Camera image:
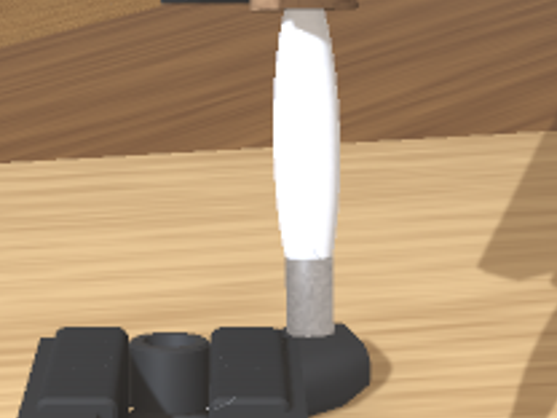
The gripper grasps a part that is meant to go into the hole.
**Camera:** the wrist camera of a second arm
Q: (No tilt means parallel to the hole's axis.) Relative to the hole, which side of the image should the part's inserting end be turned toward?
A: Left
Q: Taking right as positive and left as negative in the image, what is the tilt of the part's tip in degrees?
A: 2°
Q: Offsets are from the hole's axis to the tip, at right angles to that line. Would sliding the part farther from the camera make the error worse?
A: Yes
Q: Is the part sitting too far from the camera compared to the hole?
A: Yes
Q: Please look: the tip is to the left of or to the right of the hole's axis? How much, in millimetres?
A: 16.6 mm right
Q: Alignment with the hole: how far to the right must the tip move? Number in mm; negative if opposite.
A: -16.6
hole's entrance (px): (169, 340)
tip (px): (310, 332)
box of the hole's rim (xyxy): [142, 334, 197, 346]
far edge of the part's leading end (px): (309, 328)
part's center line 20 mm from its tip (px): (307, 162)
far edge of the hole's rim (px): (170, 334)
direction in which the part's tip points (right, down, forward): [0.03, 0.97, 0.23]
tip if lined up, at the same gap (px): (169, 337)
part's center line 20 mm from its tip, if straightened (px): (314, 163)
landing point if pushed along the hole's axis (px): (310, 335)
